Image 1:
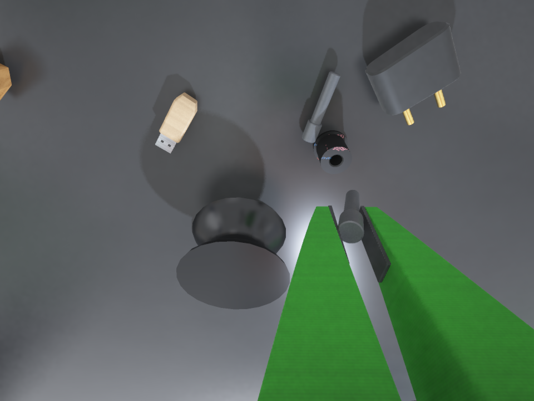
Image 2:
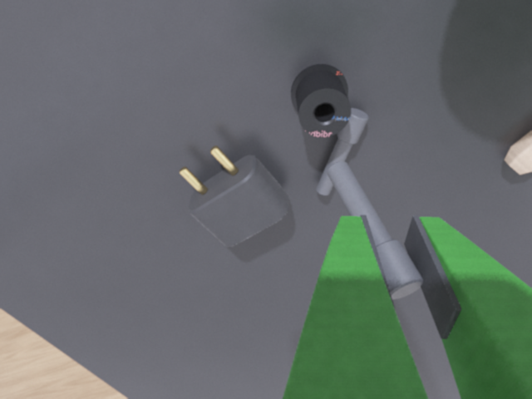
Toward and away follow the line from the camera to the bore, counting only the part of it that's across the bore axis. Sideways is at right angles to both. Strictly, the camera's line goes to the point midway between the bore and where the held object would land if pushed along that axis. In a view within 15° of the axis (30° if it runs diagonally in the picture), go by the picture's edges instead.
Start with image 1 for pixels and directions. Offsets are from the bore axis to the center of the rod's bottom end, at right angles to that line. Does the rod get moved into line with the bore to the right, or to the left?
left

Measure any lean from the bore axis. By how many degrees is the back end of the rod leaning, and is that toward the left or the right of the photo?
8°, toward the left.

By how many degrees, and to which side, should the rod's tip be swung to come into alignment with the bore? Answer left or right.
8 degrees, left

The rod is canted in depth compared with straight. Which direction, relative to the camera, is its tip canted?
Away from the camera
